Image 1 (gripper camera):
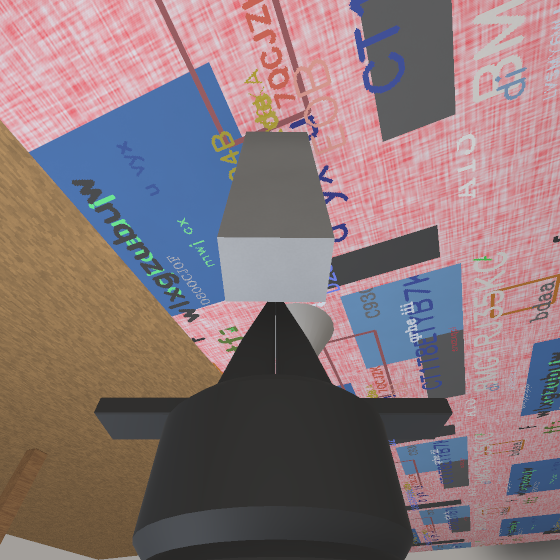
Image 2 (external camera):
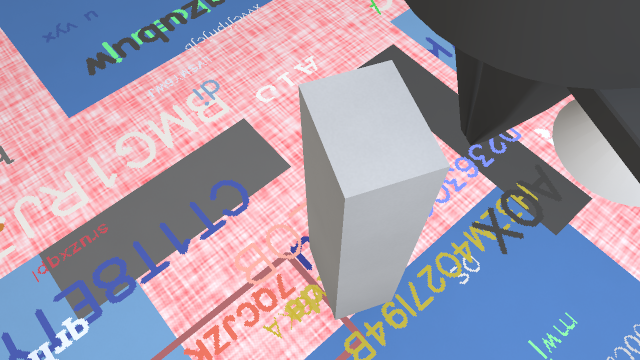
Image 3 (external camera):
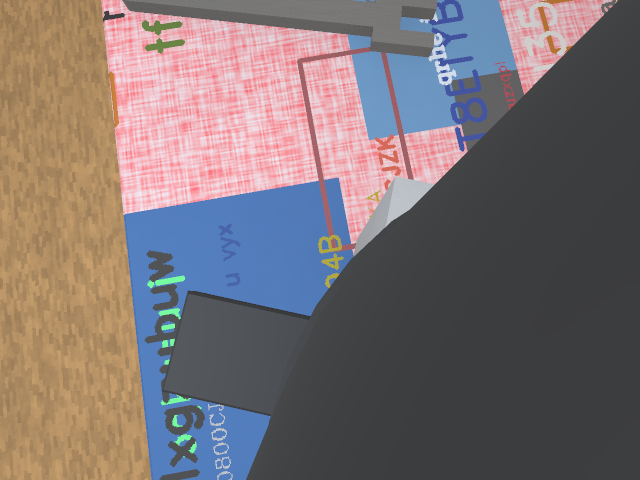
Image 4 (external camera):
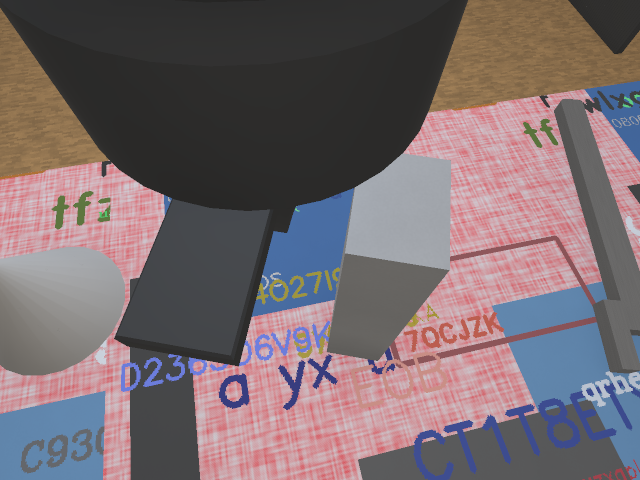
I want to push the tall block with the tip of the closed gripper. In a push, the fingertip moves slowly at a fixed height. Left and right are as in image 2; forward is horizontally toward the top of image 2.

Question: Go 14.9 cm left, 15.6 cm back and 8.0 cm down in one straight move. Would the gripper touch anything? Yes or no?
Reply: Yes
